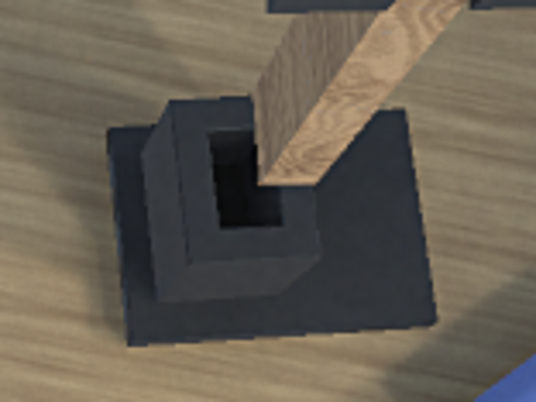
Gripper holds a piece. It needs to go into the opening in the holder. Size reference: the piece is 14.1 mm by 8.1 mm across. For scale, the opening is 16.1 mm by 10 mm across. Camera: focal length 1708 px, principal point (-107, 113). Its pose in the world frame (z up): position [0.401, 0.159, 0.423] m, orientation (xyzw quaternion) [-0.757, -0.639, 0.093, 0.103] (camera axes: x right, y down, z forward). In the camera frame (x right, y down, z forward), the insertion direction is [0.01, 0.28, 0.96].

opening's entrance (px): (245, 177)
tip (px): (284, 137)
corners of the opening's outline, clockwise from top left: (208, 131), (270, 127), (282, 224), (219, 228)
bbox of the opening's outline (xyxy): [208, 127, 282, 228]
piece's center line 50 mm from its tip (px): (361, 23)
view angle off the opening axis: 18 degrees
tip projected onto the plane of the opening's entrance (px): (249, 179)
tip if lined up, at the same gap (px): (278, 134)
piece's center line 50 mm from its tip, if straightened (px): (373, 25)
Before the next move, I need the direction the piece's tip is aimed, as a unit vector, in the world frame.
[0.01, 0.03, -1.00]
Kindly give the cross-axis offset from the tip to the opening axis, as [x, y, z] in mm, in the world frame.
[-0.5, -0.7, 0.0]
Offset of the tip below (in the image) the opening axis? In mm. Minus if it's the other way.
0
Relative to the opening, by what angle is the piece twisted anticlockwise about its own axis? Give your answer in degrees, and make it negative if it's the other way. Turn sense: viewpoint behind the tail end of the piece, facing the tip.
-3
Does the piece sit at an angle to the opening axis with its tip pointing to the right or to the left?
right
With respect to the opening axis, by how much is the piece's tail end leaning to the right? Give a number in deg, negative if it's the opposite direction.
-2
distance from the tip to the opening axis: 1 mm
